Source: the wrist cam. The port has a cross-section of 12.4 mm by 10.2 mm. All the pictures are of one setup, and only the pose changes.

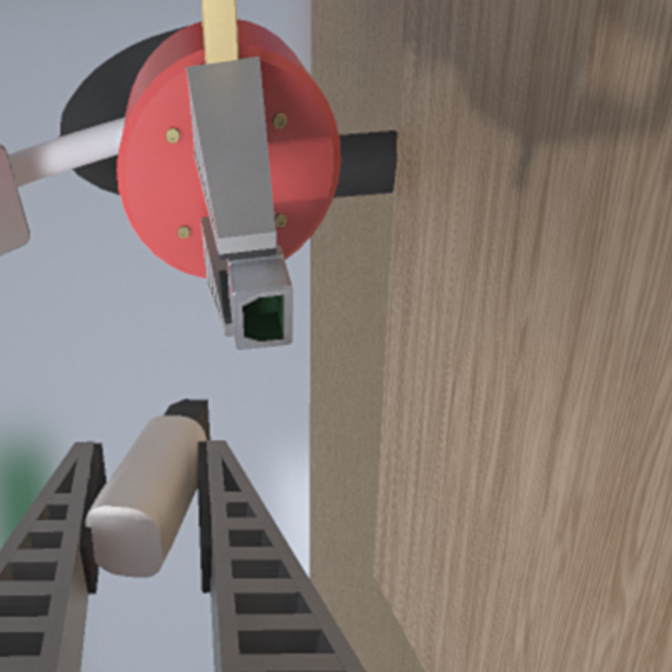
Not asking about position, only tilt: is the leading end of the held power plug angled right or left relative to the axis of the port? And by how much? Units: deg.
13.6° right
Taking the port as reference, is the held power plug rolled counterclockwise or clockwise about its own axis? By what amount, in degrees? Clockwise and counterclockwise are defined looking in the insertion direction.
0.4° clockwise
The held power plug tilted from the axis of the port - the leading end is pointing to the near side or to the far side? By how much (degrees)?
13.7° to the far side
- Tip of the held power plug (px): [190, 420]
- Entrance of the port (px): [263, 319]

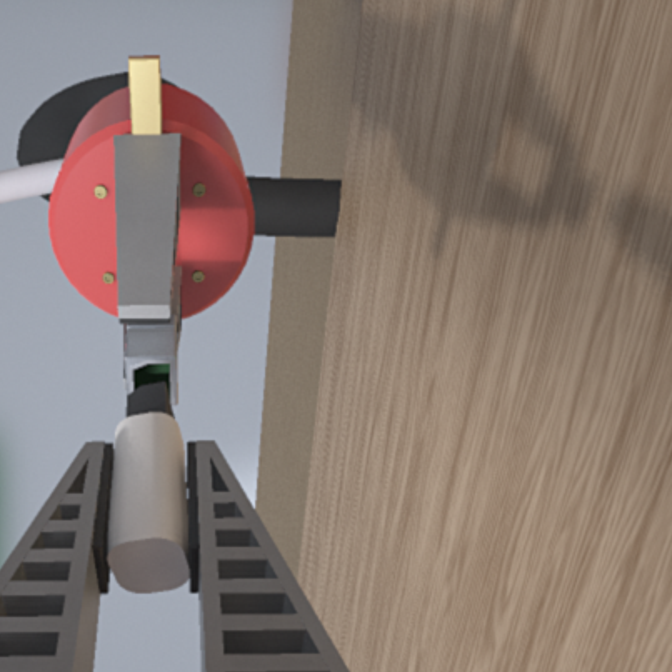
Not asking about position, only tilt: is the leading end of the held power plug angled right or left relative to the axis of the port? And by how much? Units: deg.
0.9° left
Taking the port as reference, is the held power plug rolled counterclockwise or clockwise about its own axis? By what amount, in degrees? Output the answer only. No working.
10.9° counterclockwise
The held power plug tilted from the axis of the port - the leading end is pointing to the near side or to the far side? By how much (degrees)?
0.1° to the far side
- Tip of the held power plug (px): [150, 404]
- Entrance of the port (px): [151, 382]

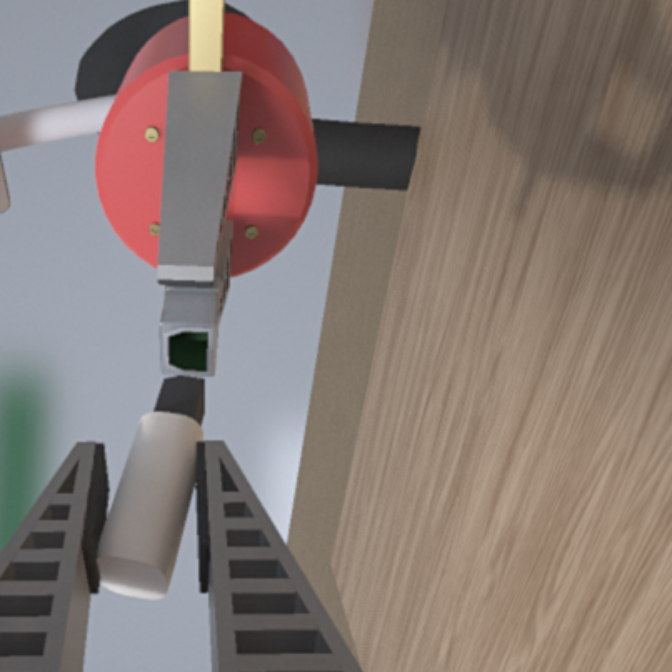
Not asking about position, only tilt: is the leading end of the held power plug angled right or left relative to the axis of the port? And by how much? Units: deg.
6.7° right
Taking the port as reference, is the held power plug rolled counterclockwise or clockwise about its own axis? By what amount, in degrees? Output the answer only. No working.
0.2° counterclockwise
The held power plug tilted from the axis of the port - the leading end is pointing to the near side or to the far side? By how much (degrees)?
6.8° to the near side
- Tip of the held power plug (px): [184, 392]
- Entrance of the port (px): [187, 351]

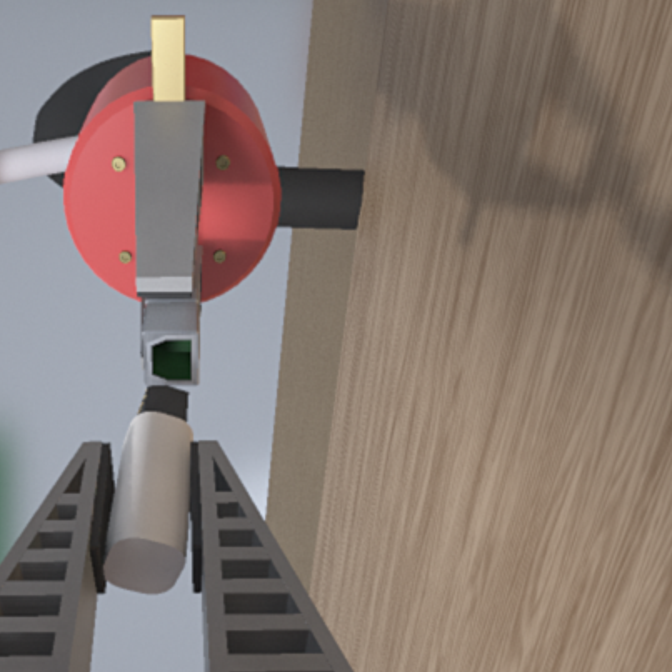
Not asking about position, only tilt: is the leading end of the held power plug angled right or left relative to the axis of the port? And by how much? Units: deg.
2.1° right
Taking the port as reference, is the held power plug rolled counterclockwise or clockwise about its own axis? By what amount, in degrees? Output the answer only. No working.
19.1° clockwise
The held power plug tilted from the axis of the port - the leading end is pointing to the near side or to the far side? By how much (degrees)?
0.3° to the near side
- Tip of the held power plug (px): [162, 404]
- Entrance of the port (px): [171, 360]

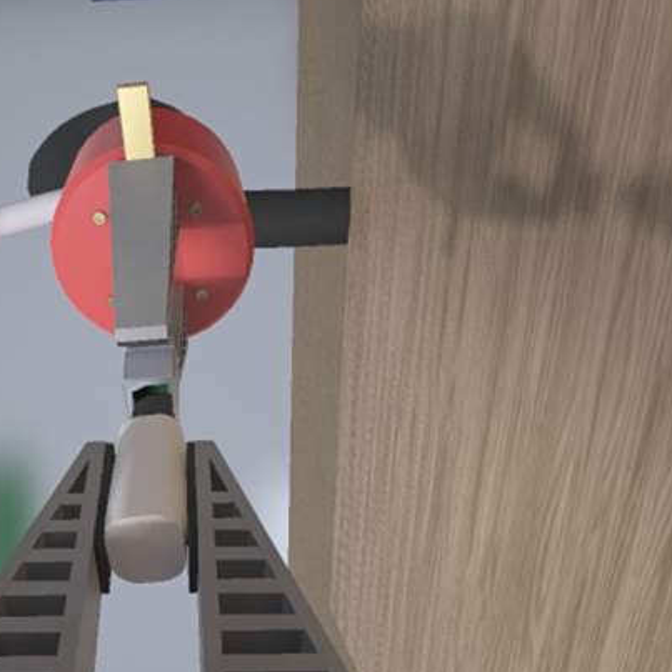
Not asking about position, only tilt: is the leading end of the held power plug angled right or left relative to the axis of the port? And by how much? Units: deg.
1.1° right
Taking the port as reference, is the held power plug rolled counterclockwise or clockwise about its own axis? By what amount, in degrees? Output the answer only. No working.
2.2° counterclockwise
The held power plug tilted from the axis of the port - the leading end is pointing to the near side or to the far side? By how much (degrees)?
7.6° to the far side
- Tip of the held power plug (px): [155, 416]
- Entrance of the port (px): [151, 403]

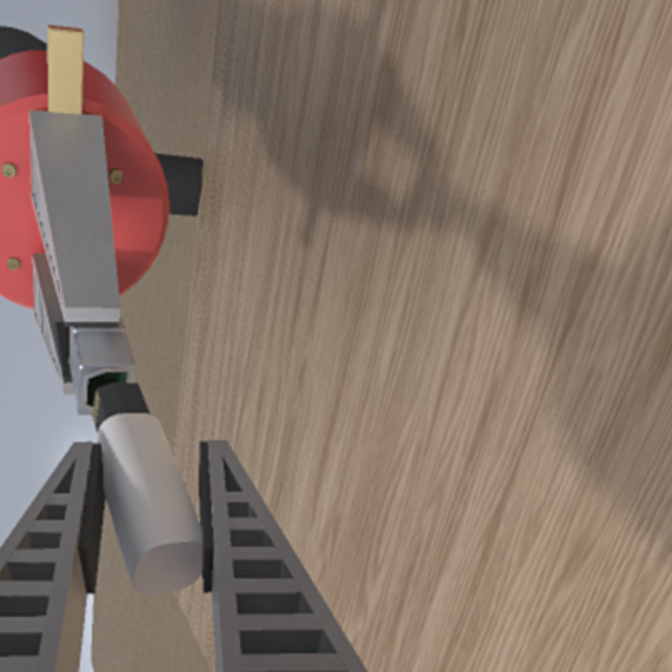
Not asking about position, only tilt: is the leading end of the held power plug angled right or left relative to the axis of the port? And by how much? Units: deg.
3.9° left
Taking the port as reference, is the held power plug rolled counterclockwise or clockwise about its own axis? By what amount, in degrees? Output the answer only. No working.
5.2° clockwise
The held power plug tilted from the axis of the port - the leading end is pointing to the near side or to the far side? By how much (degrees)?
0.6° to the near side
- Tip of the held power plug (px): [114, 401]
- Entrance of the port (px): [106, 391]

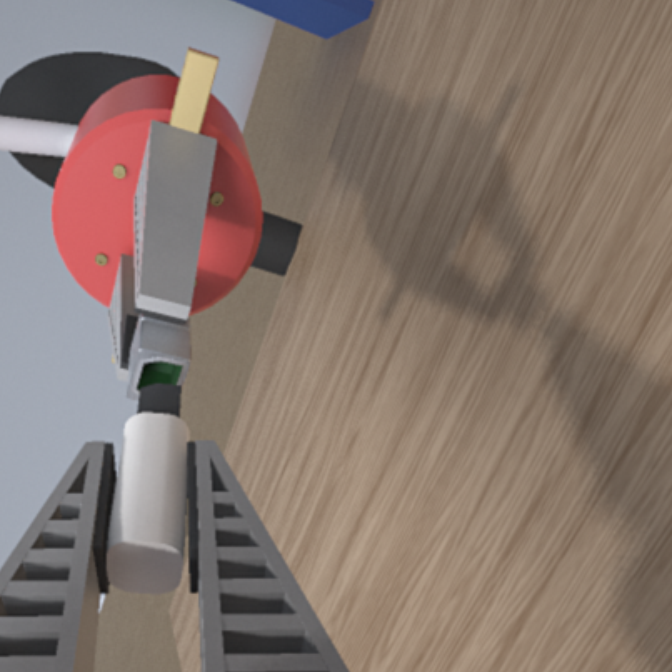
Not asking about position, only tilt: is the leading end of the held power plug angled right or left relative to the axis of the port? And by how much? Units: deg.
2.4° right
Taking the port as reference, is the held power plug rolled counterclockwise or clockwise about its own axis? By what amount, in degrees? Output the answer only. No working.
11.6° counterclockwise
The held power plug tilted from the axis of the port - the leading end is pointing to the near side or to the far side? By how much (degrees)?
1.3° to the near side
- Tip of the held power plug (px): [159, 403]
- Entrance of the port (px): [158, 380]

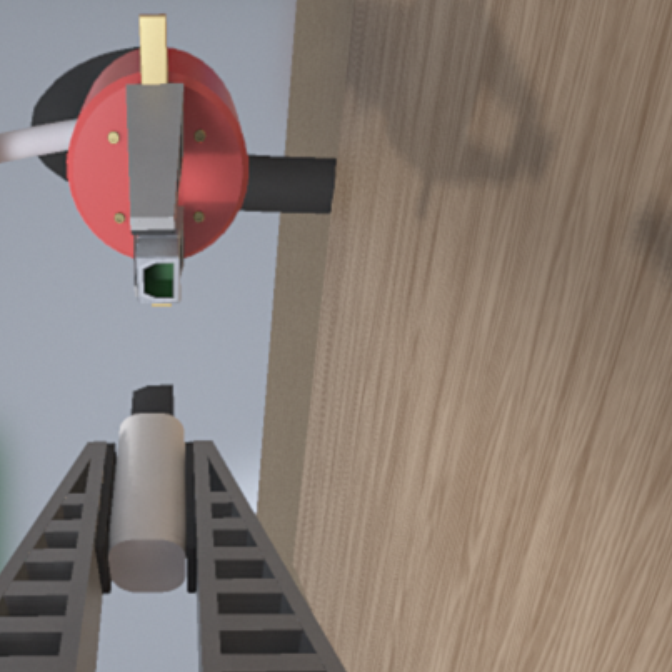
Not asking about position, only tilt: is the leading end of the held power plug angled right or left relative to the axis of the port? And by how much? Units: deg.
0.0°
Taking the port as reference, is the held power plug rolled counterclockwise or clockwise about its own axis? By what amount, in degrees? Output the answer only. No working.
0.0°
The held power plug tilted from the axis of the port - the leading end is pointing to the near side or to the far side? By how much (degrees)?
0.0°
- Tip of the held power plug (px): [153, 404]
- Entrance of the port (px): [158, 281]
